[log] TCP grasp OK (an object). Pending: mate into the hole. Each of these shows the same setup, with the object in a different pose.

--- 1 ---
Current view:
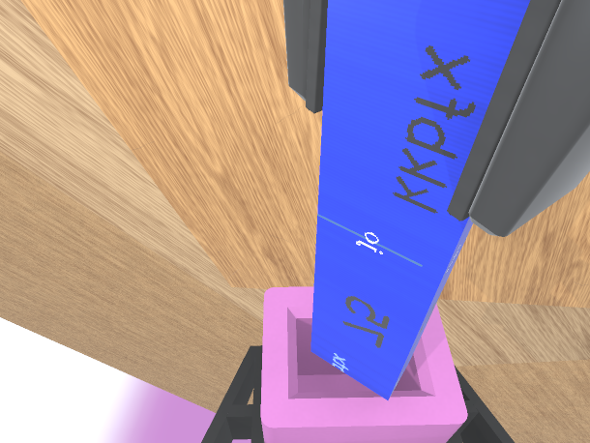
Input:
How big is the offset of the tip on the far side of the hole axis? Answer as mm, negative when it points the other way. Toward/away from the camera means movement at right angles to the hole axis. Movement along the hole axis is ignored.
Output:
-2.7
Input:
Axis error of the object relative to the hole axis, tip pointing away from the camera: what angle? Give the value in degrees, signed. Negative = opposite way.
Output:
+1
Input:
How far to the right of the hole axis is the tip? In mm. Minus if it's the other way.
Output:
+1.1
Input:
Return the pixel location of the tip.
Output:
[359, 356]
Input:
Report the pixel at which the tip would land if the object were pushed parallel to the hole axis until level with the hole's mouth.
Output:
[358, 361]

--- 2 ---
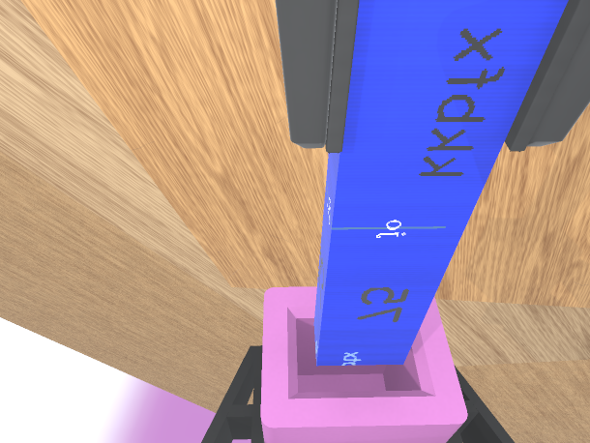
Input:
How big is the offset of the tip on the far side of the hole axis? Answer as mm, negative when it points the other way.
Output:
0.0
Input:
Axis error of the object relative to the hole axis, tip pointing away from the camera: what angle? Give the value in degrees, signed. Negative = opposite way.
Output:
0
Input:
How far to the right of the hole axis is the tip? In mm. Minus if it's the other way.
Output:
0.0
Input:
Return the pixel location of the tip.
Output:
[357, 343]
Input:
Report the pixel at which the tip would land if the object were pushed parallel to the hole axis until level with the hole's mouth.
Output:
[356, 348]

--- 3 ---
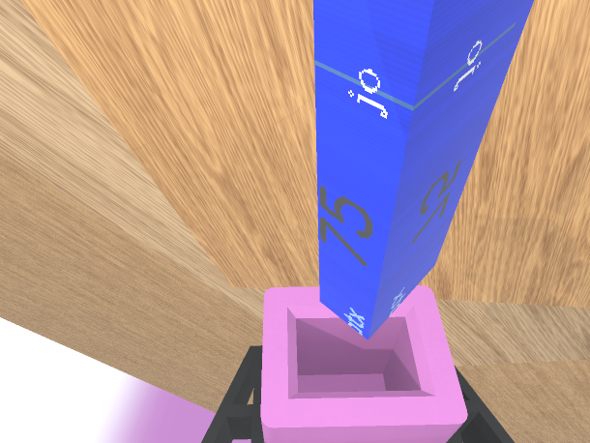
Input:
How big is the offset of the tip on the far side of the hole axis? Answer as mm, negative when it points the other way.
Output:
-2.3
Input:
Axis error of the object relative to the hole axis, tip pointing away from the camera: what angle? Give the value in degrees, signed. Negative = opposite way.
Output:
+6
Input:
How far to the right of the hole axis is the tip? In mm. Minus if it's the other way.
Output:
+0.9
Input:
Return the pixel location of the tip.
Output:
[378, 283]
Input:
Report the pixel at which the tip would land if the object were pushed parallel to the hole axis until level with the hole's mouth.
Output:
[357, 359]

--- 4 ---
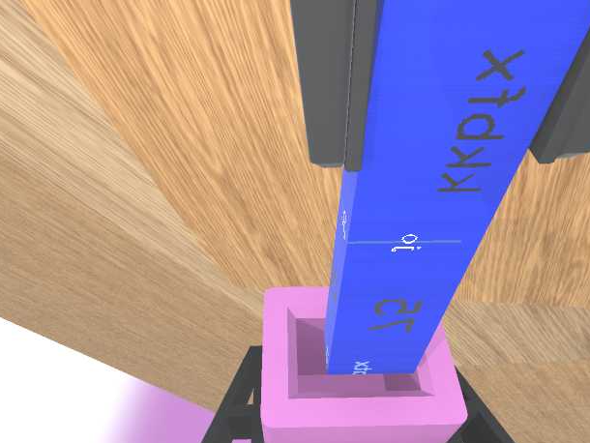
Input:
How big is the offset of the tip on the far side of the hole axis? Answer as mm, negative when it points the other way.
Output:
-0.4
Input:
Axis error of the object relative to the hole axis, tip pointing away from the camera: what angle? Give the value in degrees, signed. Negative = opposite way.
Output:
0
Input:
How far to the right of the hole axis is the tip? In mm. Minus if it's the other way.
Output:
+2.3
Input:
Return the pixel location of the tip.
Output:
[367, 352]
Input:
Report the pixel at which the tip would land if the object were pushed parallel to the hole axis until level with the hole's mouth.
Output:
[366, 353]

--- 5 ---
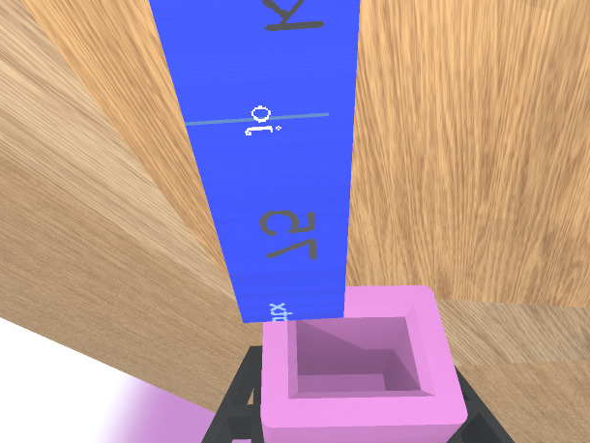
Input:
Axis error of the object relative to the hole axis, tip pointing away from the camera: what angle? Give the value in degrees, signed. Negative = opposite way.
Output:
+1
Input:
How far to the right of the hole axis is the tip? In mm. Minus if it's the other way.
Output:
-12.7
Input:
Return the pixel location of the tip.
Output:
[292, 297]
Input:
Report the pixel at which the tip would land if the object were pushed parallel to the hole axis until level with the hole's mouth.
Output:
[292, 344]

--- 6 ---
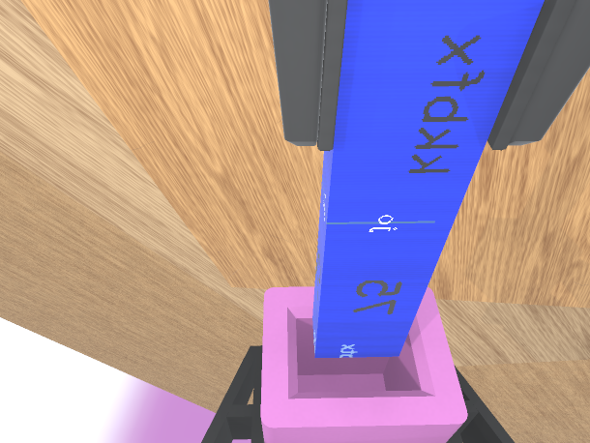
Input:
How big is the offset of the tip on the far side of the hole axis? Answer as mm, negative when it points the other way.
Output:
+2.2
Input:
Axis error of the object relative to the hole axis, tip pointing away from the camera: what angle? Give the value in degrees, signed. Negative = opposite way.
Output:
0
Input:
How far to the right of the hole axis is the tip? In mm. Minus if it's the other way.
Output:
-0.9
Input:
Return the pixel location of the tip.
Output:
[354, 336]
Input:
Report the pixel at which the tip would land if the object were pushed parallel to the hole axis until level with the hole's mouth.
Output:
[354, 337]

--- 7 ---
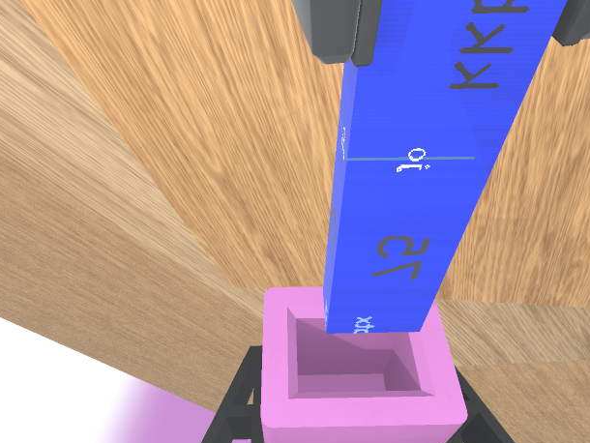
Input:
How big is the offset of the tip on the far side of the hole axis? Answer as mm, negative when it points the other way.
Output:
+2.1
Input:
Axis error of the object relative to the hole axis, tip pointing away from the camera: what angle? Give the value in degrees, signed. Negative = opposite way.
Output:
0
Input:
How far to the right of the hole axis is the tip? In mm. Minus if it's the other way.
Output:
+0.7
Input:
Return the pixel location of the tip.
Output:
[369, 310]
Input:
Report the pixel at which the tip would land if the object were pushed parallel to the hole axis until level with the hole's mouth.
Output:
[361, 340]

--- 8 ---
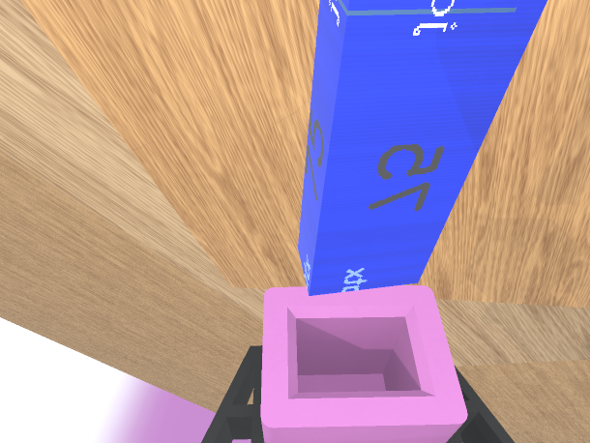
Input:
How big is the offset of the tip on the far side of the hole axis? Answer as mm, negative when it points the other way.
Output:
-1.0
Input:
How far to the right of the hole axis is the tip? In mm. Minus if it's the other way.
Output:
-3.0
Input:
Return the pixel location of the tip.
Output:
[356, 265]
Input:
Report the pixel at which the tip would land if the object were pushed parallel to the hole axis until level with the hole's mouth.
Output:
[340, 348]
